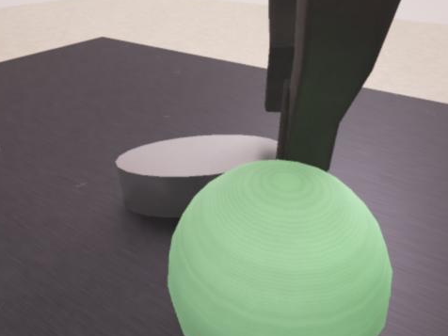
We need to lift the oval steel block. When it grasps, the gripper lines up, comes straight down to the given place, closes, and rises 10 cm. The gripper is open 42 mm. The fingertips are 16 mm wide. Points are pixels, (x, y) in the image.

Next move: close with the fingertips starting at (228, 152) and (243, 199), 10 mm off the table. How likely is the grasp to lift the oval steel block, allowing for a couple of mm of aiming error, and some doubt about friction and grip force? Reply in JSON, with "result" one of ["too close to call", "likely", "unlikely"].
{"result": "likely"}
